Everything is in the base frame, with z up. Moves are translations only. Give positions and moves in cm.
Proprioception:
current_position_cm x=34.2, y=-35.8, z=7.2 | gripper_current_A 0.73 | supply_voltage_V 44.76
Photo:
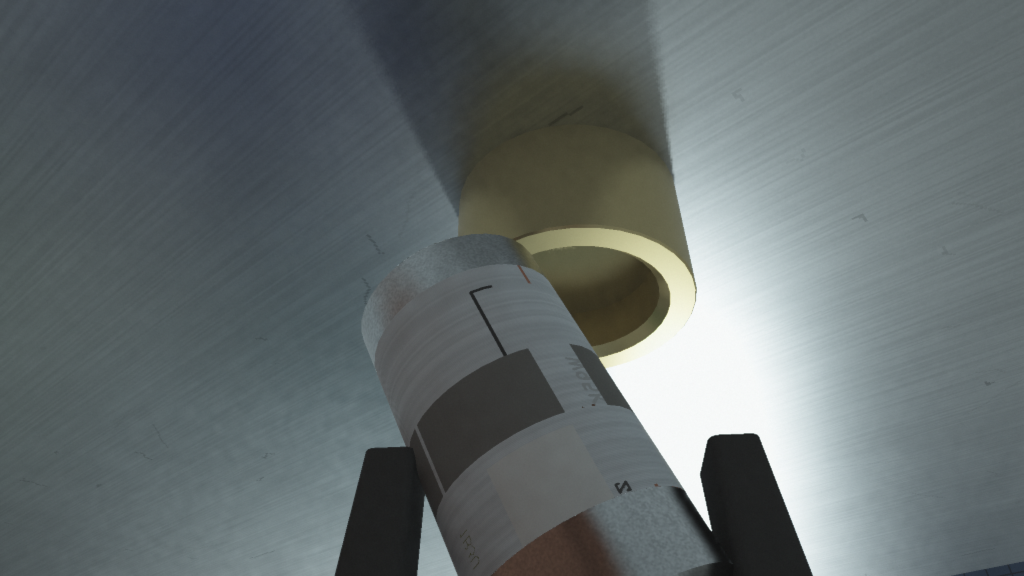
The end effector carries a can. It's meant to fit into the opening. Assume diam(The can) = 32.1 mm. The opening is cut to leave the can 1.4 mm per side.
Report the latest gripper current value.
0.73 A

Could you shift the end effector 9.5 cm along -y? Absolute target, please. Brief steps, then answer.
Now at x=34.2, y=-35.8, z=7.2
Move by x=0.0, y=-9.5, z=0.0
x: 34.2 + 0.0 = 34.2
y: -35.8 - 9.5 = -45.3
z: 7.2 + 0.0 = 7.2
Answer: x=34.2, y=-45.3, z=7.2

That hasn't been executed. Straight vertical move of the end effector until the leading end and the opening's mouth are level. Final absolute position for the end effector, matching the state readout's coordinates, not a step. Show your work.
Now at x=34.2, y=-35.8, z=7.2
Move by x=0.0, y=0.0, z=-1.2
x: 34.2 + 0.0 = 34.2
y: -35.8 + 0.0 = -35.8
z: 7.2 - 1.2 = 6.0
Answer: x=34.2, y=-35.8, z=6.0
